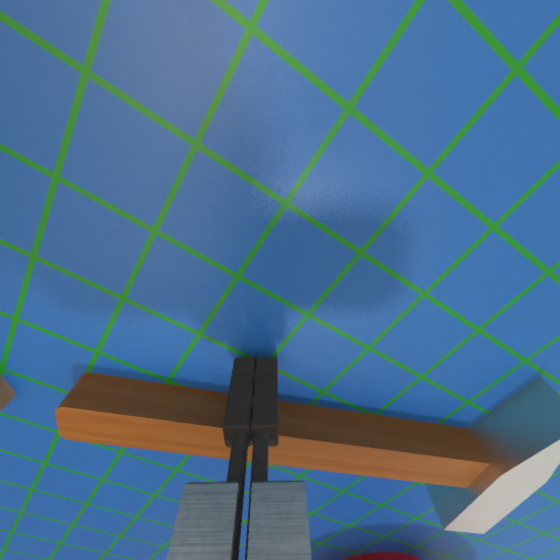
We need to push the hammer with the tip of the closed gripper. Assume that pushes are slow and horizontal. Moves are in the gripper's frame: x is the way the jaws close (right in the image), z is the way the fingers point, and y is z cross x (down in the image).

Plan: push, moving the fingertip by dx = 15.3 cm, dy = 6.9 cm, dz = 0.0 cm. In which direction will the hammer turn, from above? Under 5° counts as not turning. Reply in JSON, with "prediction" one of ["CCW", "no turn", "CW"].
{"prediction": "CW"}

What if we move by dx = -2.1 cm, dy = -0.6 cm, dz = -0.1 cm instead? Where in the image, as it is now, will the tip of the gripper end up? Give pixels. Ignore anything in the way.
[207, 360]

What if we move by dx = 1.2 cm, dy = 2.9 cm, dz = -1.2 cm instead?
[284, 430]
